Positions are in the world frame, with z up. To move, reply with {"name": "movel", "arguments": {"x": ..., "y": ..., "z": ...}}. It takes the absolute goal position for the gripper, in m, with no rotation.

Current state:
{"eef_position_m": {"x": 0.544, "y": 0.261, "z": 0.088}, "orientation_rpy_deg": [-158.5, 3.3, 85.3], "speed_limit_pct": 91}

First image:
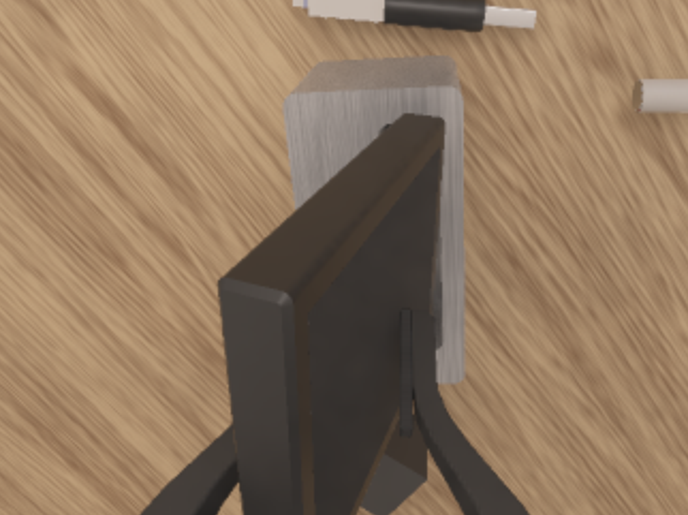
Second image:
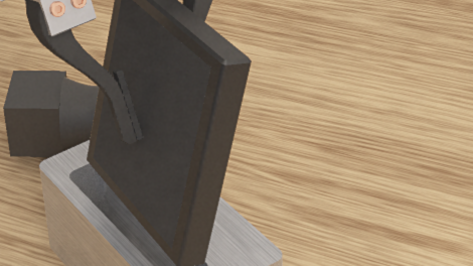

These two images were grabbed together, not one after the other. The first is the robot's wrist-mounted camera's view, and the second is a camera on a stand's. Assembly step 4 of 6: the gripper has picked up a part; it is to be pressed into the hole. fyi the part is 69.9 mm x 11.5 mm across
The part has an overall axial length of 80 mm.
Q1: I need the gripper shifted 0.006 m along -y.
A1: {"name": "movel", "arguments": {"x": 0.544, "y": 0.255, "z": 0.088}}

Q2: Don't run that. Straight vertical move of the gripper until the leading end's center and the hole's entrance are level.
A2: {"name": "movel", "arguments": {"x": 0.544, "y": 0.261, "z": 0.076}}
